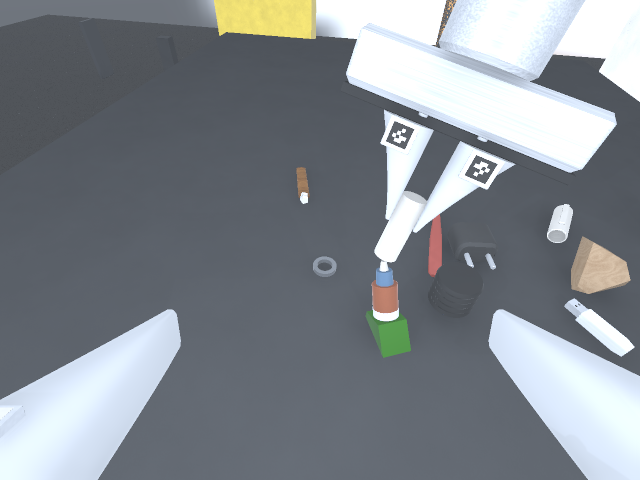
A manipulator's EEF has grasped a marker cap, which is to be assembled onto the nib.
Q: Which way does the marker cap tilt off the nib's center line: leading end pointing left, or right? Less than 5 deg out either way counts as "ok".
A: left

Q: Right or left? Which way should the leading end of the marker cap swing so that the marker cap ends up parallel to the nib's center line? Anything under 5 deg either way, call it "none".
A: right

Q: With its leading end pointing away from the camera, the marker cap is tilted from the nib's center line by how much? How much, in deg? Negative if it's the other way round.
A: 12
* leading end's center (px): (384, 255)
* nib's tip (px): (383, 260)
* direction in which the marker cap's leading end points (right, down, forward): [-0.31, 0.81, 0.50]
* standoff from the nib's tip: 3.8 mm
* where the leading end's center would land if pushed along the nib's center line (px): (385, 260)
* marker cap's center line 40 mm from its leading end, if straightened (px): (382, 199)
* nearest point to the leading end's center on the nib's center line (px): (383, 255)
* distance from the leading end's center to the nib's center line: 1.6 mm
